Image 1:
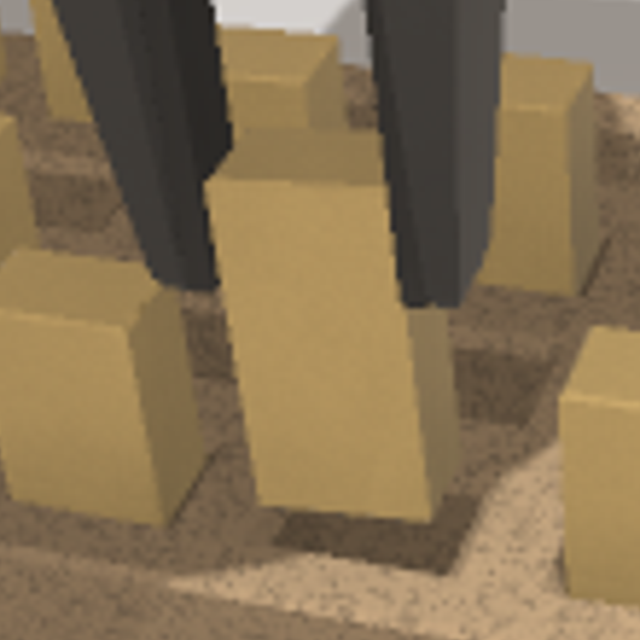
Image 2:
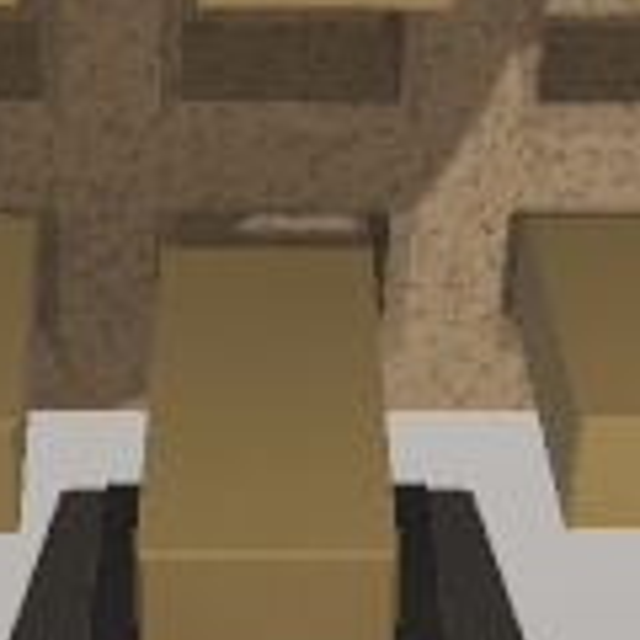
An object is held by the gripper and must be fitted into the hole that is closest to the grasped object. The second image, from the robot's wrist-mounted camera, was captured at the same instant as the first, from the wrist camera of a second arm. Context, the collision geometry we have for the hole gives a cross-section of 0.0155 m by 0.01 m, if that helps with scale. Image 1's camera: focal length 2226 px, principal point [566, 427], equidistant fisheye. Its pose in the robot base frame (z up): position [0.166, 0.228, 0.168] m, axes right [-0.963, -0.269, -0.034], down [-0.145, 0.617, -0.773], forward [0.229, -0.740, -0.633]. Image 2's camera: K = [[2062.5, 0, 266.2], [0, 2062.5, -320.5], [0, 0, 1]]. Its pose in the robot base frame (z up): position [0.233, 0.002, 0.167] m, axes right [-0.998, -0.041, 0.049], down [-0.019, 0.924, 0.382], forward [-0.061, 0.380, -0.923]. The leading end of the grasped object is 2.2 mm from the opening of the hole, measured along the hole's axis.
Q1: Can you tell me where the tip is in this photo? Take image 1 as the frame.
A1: [362, 484]
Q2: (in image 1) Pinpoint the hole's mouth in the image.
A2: [376, 509]
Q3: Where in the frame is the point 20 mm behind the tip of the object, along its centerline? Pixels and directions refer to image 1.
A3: [332, 276]
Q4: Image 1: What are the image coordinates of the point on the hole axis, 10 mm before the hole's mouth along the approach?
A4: [365, 416]
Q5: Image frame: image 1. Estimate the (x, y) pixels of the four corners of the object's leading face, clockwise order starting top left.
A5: [299, 447], [457, 462], [428, 522], [266, 506]
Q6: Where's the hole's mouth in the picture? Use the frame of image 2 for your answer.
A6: [281, 284]
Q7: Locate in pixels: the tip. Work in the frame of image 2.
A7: [266, 299]
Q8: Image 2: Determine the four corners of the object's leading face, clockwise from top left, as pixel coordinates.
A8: [167, 248], [365, 248], [364, 350], [169, 350]
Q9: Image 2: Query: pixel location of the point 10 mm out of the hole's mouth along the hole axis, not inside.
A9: [289, 380]
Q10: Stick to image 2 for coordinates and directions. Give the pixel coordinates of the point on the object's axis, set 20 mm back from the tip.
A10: [266, 492]
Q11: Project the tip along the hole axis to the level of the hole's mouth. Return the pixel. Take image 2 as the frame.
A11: [265, 279]
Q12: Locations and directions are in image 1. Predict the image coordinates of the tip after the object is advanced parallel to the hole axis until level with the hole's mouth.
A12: [364, 504]
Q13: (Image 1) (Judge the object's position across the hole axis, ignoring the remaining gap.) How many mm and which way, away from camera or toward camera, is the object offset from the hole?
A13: 0.9 mm away from the camera.
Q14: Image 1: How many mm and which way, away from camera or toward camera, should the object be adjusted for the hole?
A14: 0.9 mm toward the camera.
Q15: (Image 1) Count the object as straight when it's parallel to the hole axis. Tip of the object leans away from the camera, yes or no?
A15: No
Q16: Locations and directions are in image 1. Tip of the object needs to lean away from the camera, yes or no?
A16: Yes
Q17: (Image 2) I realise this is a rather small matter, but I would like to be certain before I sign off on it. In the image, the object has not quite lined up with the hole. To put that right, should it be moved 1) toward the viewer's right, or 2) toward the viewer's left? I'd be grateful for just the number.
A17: 1
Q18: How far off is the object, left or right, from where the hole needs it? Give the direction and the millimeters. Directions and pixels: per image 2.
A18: 1.2 mm left
